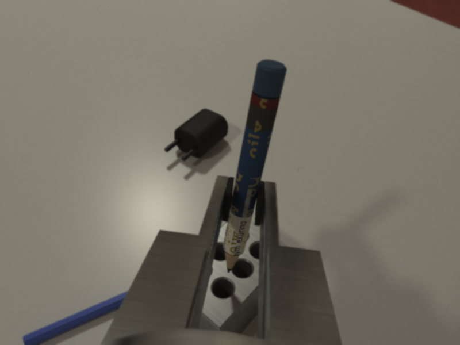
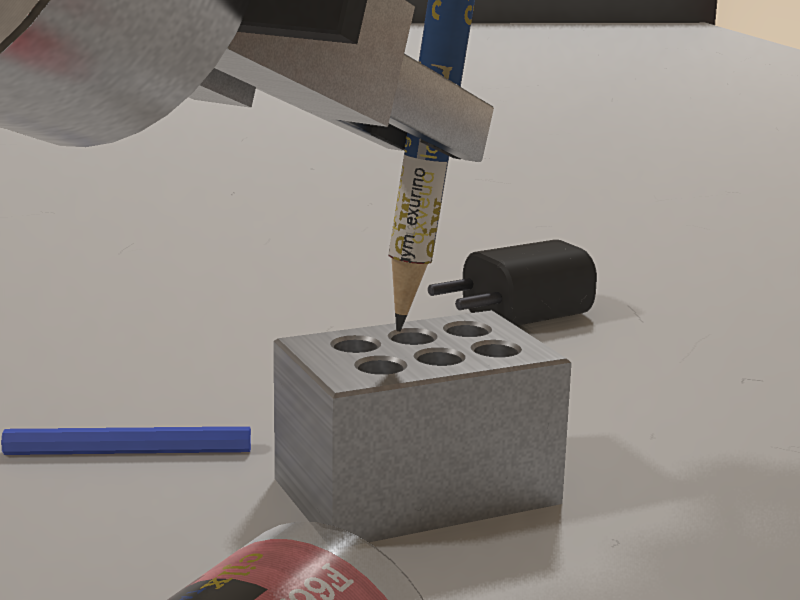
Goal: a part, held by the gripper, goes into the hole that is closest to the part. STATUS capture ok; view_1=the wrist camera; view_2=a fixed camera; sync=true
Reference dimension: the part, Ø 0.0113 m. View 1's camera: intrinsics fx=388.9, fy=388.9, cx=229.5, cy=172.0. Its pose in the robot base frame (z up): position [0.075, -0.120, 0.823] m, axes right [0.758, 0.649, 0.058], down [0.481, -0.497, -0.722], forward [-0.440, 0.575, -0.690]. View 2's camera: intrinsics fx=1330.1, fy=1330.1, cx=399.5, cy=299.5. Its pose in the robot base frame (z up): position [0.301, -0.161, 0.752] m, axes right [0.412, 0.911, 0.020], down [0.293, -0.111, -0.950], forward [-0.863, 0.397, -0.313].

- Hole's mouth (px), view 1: [223, 287]
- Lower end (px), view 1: [228, 272]
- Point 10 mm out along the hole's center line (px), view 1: [223, 277]
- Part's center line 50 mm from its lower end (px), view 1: [243, 202]
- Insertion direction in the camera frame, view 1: [-0.06, 0.72, 0.69]
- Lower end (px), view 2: [398, 331]
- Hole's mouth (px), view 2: [380, 364]
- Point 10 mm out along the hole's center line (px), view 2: [381, 328]
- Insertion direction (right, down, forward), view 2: [-0.02, 0.95, 0.31]
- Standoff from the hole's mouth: 8.1 mm
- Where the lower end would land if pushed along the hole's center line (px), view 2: [397, 360]
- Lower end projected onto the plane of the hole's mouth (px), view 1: [227, 279]
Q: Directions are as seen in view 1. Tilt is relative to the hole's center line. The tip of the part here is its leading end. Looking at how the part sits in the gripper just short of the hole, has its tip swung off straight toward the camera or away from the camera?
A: Its tip has swung 8.2° toward the camera.
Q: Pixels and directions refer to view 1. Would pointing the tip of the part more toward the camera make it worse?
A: Yes
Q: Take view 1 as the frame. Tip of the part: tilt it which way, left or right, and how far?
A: 4.2° to the right
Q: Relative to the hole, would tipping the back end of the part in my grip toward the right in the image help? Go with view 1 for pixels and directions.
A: No
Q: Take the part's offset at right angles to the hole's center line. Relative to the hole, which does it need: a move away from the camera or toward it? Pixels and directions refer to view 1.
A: toward
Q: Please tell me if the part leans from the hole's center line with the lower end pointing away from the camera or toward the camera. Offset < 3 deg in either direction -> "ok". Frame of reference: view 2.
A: Toward
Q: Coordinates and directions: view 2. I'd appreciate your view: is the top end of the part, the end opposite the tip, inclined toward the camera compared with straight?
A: No
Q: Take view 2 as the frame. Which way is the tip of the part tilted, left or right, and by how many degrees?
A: Left, 7.7 degrees
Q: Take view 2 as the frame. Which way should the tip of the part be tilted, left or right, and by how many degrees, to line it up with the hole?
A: Right, 7.7 degrees
